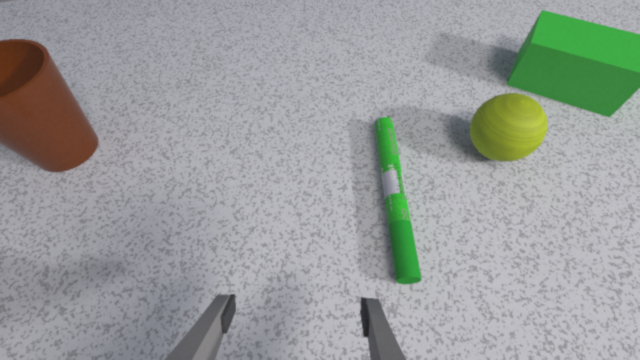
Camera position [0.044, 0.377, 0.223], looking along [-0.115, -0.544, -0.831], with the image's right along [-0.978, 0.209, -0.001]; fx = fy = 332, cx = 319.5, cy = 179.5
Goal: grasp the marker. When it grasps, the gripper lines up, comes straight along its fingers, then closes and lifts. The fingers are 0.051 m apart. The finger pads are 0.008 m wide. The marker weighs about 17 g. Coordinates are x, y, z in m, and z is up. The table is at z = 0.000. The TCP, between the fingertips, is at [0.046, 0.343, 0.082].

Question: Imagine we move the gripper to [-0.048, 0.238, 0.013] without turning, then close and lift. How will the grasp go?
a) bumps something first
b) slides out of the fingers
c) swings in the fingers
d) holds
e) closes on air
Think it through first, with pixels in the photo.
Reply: Open fingertips: [366, 163] and [431, 164]
Their height above the table: 0.013 m
Way in: clear.
The fingers overlap it by 0.009 m from their tips.
Width at the pads: 0.014 m
Once gripped, the pads press on it about 20° from head-on.
Weight: about 17 g
Center of mass: [394, 189]
The pads can hold that.
Answer: d

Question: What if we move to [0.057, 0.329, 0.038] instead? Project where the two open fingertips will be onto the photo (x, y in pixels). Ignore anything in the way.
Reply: [231, 301] and [326, 304]

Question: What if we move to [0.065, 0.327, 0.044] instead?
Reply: [214, 296] and [311, 299]
